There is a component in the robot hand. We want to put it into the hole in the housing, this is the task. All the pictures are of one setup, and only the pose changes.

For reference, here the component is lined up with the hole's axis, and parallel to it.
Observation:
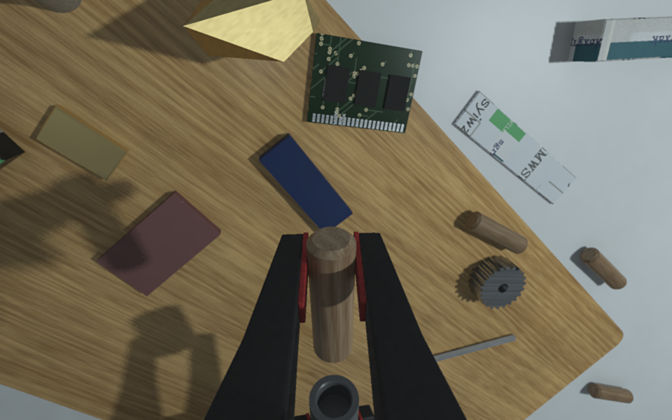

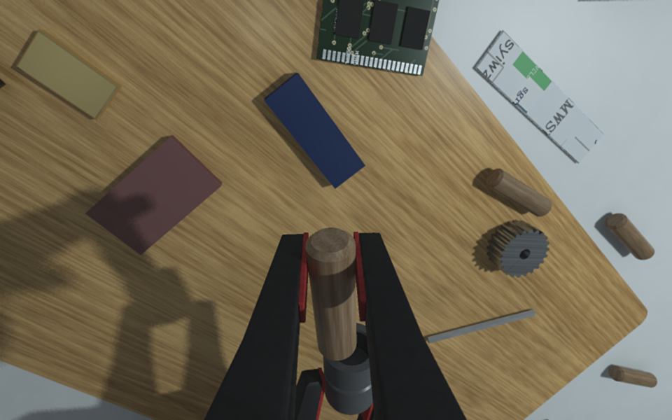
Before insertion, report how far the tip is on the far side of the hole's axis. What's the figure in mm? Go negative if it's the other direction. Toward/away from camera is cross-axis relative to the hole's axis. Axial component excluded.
-0.1

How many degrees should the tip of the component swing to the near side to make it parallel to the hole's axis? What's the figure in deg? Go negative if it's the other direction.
2

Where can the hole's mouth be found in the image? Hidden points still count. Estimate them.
(351, 345)

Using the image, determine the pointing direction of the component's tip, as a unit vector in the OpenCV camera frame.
[0.04, 0.80, 0.60]

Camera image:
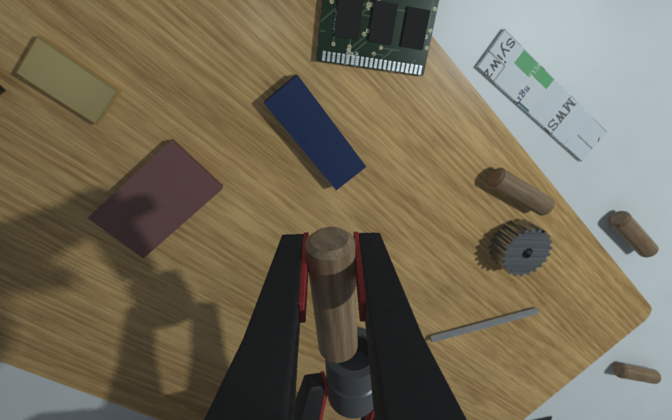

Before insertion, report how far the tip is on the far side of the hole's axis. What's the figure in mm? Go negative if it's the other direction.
-0.4

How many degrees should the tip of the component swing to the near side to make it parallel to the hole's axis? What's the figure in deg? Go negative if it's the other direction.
0

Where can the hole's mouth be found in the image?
(353, 350)

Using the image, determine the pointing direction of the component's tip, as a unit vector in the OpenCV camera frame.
[0.05, 0.82, 0.58]

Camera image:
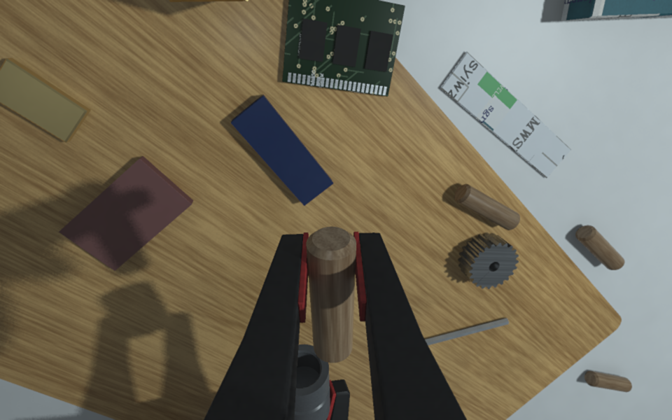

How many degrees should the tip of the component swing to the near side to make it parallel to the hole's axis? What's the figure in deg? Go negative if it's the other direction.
0

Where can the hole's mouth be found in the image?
(301, 368)

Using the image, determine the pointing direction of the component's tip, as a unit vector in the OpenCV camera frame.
[0.01, 0.82, 0.58]

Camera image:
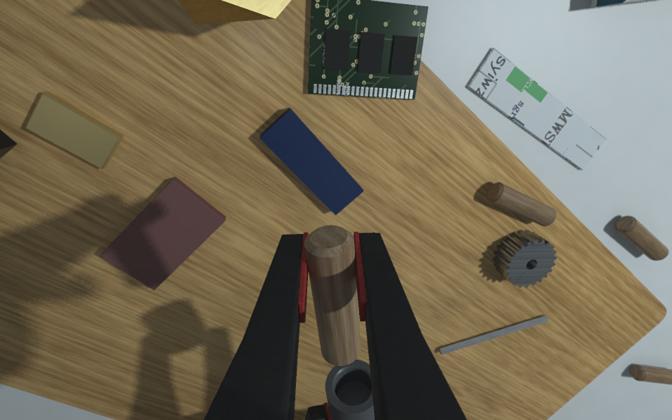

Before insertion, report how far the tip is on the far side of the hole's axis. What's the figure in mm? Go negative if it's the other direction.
2.2

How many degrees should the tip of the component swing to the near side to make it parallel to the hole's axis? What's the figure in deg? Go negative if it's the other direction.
-3

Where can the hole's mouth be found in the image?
(352, 384)

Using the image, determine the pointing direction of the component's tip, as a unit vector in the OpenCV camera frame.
[0.08, 0.84, 0.54]

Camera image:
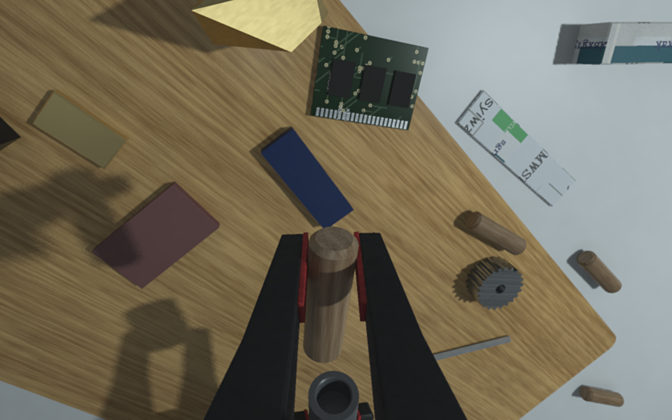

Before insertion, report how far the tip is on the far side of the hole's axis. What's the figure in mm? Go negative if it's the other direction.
0.0

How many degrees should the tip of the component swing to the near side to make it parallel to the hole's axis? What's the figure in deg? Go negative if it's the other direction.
0

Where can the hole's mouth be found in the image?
(333, 394)

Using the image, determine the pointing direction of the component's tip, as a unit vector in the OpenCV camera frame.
[-0.09, 0.82, 0.57]

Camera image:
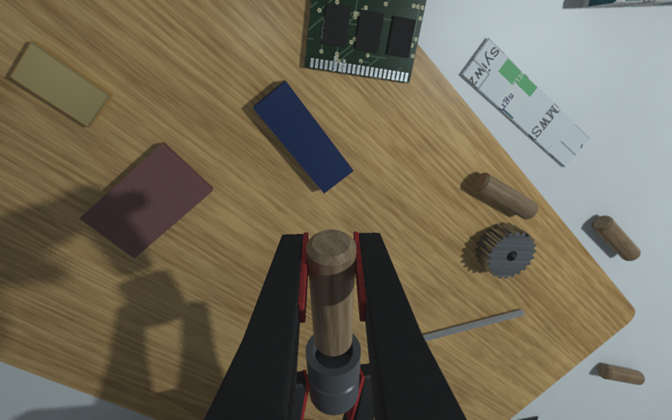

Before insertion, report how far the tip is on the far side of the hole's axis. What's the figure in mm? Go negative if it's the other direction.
-0.1

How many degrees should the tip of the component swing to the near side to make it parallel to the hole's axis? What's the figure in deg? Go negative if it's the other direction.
5

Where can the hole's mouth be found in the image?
(333, 349)

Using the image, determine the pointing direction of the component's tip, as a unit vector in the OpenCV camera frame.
[0.00, 0.77, 0.64]
